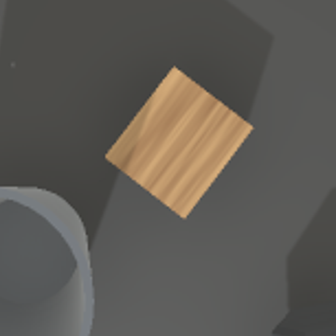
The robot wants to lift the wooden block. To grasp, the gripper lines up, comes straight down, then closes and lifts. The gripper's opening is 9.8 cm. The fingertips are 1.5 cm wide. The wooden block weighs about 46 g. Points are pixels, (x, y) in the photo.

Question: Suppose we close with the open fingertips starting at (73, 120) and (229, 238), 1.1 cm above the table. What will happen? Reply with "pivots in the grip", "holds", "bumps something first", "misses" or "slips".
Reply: holds
